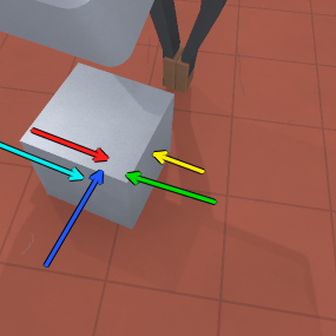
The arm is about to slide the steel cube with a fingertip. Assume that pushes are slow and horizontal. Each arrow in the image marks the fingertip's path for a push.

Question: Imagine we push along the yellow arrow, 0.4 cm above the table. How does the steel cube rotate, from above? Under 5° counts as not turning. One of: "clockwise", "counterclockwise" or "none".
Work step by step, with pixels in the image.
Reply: The push goes from (202, 171) to (155, 154).
In the image, it goes mostly left.
The center of mass is at (106, 147). Projected to the push's height, it's at (109, 168).
The push's line passes above the center of mass.
Pushing left, above the center of mass, turns it counterclockwise.
Answer: counterclockwise
